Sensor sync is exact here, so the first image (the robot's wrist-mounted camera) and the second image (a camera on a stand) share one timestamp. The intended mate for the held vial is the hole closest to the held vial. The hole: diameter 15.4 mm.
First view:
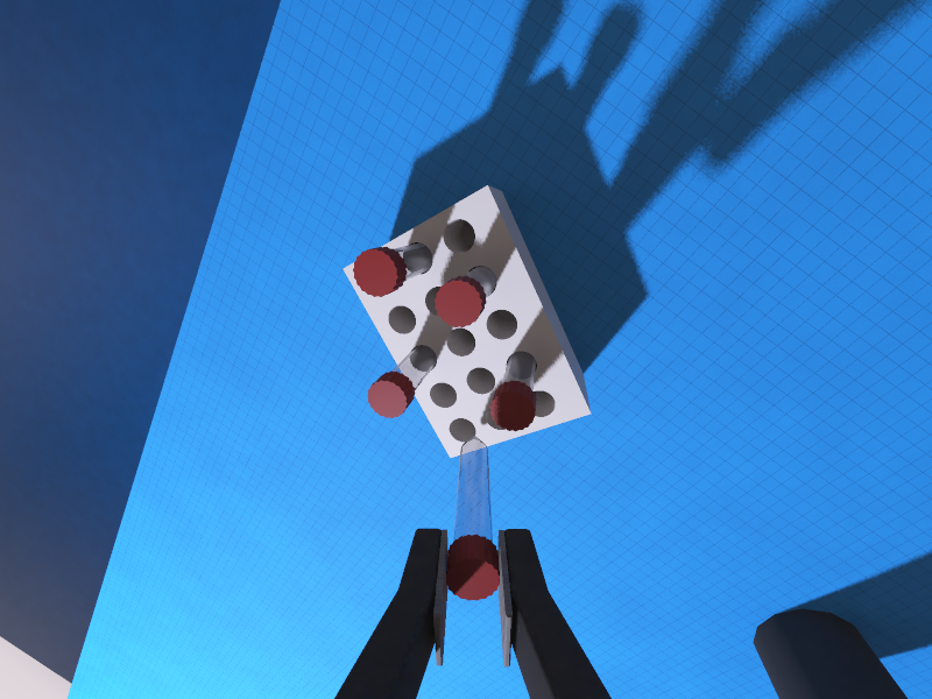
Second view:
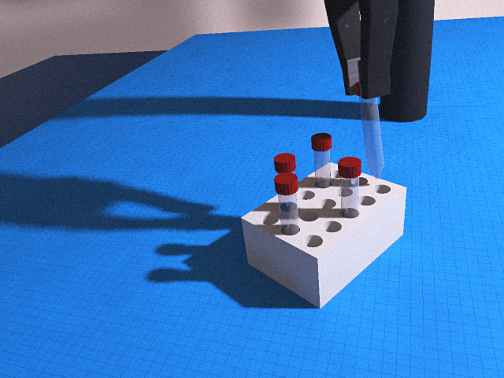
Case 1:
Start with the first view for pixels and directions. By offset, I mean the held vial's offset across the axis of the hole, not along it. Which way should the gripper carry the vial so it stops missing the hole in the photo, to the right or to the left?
It should carry it to the left.

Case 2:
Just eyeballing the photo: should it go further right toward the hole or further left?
It should go further left.

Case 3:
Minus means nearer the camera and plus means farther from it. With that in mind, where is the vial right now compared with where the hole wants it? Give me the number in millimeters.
-3 mm

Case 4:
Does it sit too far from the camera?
No.

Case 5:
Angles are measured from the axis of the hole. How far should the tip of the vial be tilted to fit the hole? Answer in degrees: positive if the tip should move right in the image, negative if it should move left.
+9.3°

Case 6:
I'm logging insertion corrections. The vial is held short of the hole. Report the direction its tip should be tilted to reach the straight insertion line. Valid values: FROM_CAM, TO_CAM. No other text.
TO_CAM

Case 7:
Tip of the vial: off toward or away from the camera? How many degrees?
Away, 5.7°
